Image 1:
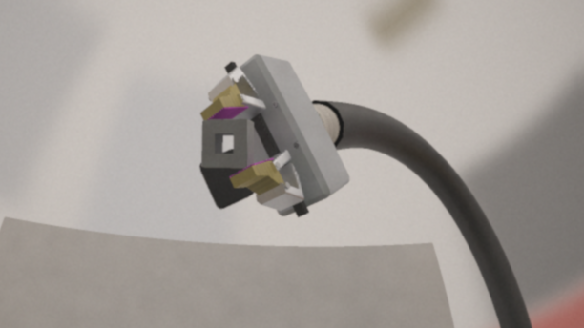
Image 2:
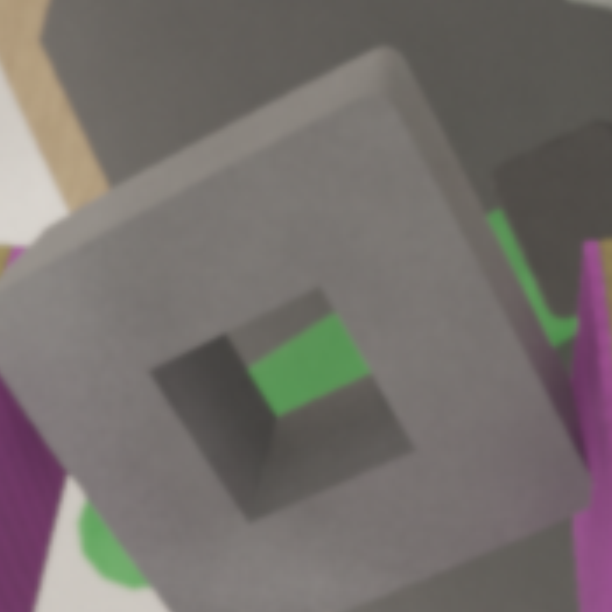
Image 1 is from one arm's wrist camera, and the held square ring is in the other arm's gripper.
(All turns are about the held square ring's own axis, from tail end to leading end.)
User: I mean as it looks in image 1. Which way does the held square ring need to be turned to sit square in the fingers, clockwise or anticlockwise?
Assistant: Anticlockwise

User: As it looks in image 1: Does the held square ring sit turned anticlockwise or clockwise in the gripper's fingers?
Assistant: Clockwise
